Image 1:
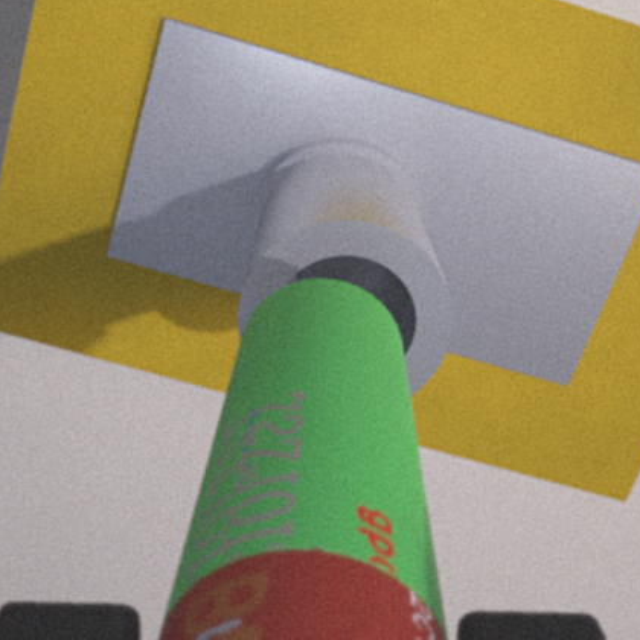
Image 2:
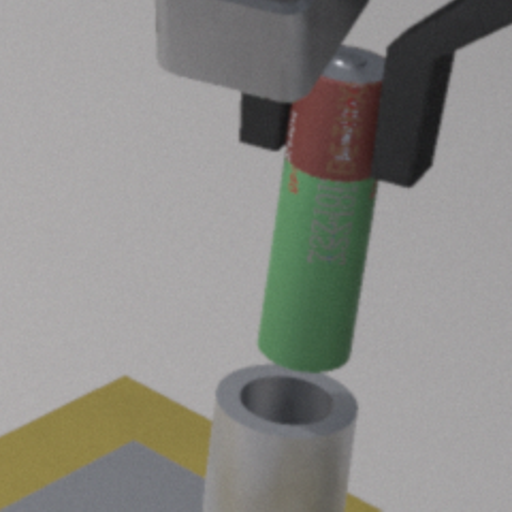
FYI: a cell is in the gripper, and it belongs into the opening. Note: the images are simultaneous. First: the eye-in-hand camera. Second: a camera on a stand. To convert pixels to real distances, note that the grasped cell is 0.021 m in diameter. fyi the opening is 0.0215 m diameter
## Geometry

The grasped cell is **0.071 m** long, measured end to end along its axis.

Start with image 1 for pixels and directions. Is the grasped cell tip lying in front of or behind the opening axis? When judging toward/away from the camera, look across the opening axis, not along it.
in front
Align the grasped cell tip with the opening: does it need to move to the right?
yes
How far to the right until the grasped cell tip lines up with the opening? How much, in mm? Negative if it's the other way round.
3
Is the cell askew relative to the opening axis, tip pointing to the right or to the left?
right
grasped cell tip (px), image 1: (321, 352)
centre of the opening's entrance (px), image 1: (345, 322)
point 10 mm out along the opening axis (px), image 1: (347, 354)
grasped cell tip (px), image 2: (303, 349)
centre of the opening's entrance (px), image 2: (286, 400)
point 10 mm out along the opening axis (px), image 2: (291, 361)
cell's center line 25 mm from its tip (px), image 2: (319, 250)
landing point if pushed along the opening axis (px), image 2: (296, 411)
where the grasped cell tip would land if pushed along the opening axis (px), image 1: (321, 301)
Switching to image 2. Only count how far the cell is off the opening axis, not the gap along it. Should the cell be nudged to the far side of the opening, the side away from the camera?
Yes
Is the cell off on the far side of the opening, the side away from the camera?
No
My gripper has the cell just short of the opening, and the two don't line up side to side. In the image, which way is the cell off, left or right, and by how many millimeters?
Right, 2 mm
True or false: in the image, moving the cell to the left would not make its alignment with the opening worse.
True
